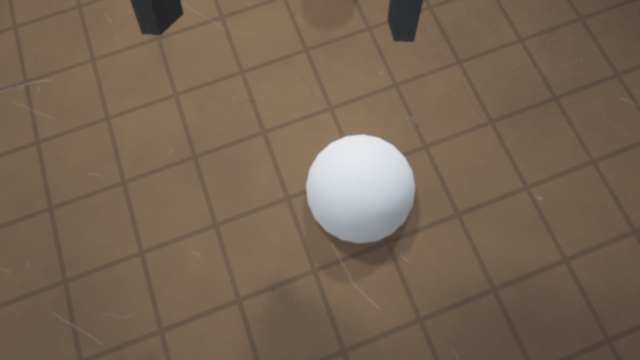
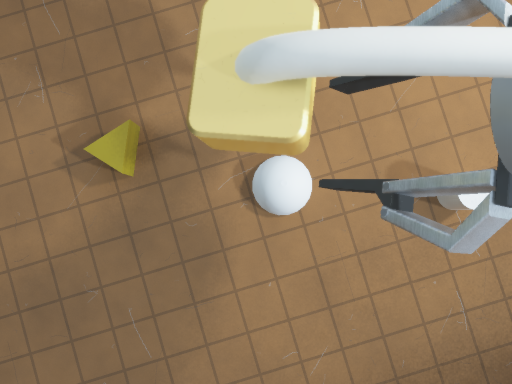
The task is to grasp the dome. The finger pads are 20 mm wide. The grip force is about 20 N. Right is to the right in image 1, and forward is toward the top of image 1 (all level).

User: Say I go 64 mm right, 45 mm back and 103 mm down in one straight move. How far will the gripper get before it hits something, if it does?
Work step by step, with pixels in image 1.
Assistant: Path of the gripper's tip: (280, 26) to (417, 219)
Height above the table: 93 mm to -11 mm
After 88 mm, a finger hits the dome at (319, 164).
Answer: About 88 mm
